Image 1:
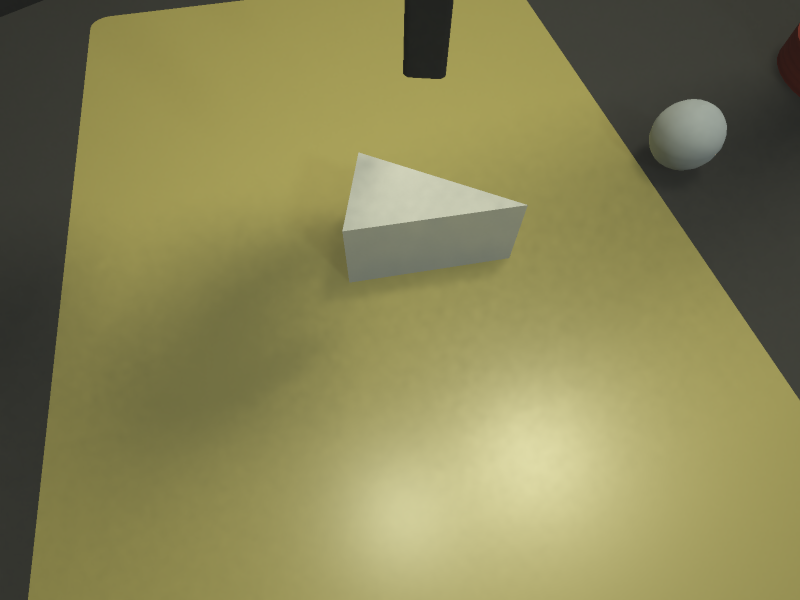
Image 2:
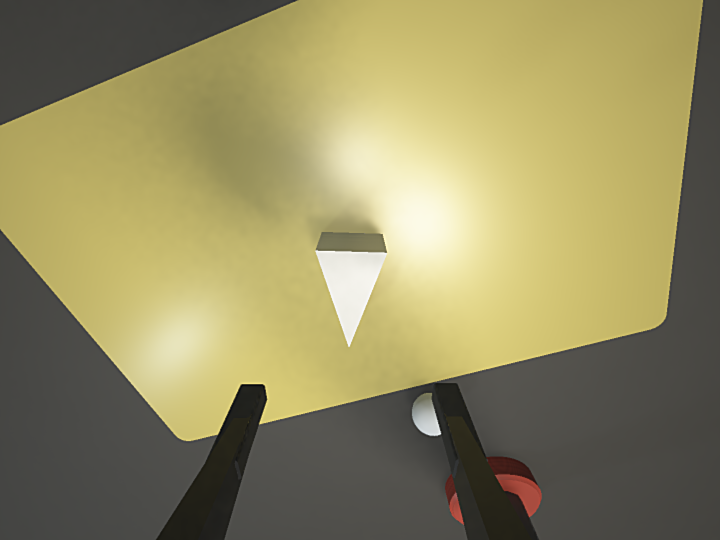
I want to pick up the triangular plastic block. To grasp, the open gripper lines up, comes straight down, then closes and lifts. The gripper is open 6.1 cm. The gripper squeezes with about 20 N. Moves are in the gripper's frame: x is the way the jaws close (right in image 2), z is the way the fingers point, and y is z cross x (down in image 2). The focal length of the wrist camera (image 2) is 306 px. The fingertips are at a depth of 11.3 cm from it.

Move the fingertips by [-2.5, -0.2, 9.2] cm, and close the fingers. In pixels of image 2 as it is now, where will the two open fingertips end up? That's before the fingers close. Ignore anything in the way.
[265, 276] and [361, 276]

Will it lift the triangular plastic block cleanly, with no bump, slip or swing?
No

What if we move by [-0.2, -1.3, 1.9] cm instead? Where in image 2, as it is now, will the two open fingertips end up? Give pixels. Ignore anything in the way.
[269, 331] and [419, 331]

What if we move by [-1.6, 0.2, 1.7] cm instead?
[240, 364] and [385, 364]
